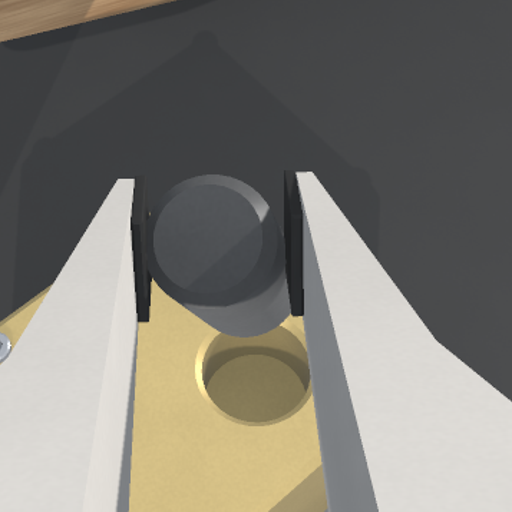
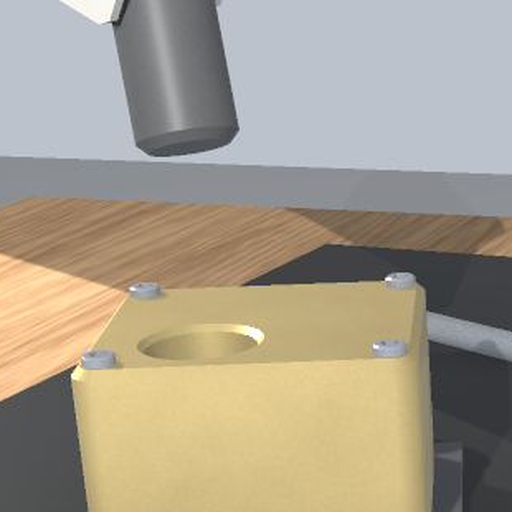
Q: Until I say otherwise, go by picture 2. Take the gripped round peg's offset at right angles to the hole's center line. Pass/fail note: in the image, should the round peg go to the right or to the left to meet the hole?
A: To the left
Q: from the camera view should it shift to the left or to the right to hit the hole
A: to the left
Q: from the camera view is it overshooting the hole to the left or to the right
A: to the right
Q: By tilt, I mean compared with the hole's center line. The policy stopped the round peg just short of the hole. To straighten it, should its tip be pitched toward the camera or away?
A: Its tip should be pitched away from the camera.
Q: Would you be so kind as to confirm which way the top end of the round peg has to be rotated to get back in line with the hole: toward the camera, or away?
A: Toward
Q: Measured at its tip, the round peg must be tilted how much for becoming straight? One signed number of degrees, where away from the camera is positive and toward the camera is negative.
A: +19°
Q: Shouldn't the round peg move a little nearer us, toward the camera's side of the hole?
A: Yes
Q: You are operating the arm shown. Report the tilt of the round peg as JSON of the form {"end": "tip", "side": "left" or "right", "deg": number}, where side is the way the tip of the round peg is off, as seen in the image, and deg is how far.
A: {"end": "tip", "side": "right", "deg": 5}
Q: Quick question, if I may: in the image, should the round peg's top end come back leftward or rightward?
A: It should come back 5° rightward.
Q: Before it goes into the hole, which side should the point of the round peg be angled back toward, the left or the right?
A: It should be angled back toward the left.
